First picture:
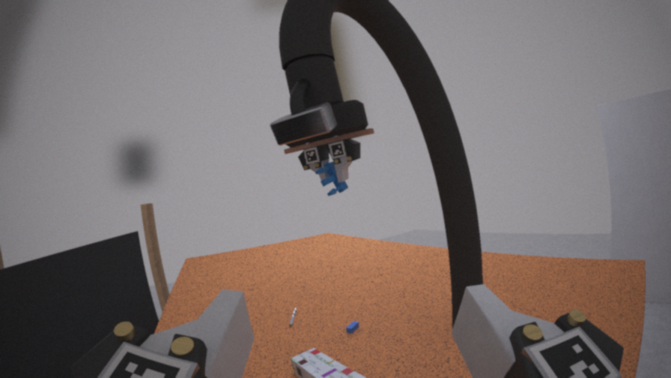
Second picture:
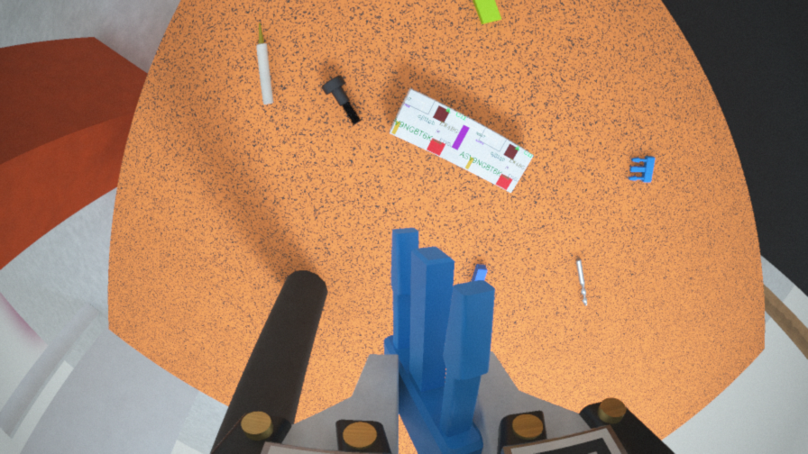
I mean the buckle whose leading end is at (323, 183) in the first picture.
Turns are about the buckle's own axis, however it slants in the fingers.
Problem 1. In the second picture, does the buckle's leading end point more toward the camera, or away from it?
toward
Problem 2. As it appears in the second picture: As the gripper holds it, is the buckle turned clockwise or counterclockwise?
counterclockwise
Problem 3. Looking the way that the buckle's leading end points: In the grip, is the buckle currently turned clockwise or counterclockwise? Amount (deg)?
18° clockwise
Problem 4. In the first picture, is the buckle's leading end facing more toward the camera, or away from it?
toward
